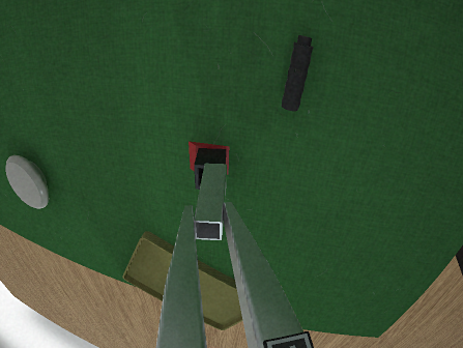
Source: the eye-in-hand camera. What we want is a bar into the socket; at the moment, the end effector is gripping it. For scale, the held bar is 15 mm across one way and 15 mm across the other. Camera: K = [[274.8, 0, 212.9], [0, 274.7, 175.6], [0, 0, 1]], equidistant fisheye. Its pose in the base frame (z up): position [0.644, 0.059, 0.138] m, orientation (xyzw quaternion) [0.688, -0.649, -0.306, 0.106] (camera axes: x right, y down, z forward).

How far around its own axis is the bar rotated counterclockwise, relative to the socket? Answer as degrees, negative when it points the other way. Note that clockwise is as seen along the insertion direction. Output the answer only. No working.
+0.3
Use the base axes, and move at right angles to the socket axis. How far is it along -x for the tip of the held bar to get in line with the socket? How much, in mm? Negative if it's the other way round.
+11
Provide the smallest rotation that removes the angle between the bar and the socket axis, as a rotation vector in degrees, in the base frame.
[0, 2, 0]
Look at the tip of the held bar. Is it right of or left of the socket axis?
Right
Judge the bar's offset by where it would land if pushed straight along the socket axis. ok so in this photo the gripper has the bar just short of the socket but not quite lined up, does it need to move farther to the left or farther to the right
farther to the left
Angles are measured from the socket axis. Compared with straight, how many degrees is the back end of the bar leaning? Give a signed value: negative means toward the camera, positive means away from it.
+2.3°
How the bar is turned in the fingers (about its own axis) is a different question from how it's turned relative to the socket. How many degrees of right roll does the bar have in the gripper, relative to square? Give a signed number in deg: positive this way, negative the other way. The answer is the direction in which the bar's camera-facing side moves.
-0.3
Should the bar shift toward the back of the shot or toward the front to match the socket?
Toward the back
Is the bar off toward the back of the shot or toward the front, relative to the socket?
Toward the front
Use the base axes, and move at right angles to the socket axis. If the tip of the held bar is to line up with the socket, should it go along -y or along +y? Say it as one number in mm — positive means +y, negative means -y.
+6
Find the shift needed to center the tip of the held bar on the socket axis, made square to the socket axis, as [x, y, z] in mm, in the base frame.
[-11.3, 5.7, 1.1]
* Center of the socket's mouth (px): (209, 178)
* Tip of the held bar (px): (215, 172)
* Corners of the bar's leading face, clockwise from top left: (204, 163), (226, 164), (226, 181), (205, 181)
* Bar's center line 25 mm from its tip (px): (212, 196)
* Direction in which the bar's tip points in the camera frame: [0.09, -0.60, 0.80]
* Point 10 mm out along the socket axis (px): (207, 186)
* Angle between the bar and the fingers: 11.7°
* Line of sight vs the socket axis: 35.3°
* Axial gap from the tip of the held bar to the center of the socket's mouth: 9 mm
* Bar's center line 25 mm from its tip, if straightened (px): (212, 195)
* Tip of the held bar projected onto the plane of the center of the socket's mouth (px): (216, 165)
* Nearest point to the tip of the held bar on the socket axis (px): (208, 185)
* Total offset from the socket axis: 13 mm
